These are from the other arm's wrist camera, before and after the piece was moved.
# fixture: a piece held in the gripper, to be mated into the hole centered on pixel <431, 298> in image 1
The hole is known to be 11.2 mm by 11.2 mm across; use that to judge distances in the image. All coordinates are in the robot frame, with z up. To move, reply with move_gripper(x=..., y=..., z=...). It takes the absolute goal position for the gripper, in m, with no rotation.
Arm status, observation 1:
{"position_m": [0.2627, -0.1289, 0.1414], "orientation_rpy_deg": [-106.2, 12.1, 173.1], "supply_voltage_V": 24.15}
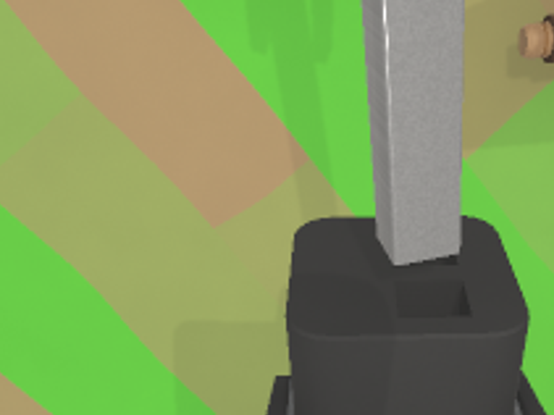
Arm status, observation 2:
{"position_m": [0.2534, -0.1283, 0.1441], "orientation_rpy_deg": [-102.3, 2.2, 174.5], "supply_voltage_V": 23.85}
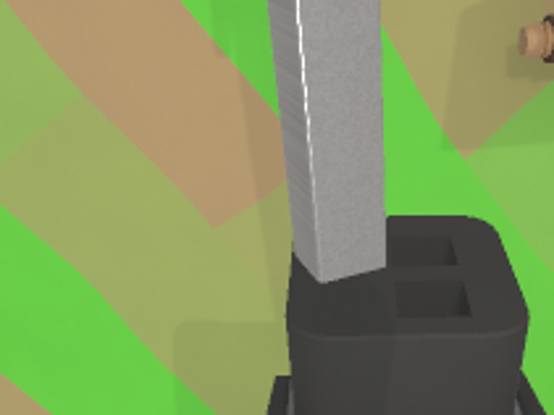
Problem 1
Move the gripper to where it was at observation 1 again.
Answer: move_gripper(x=0.2627, y=-0.1289, z=0.1414)
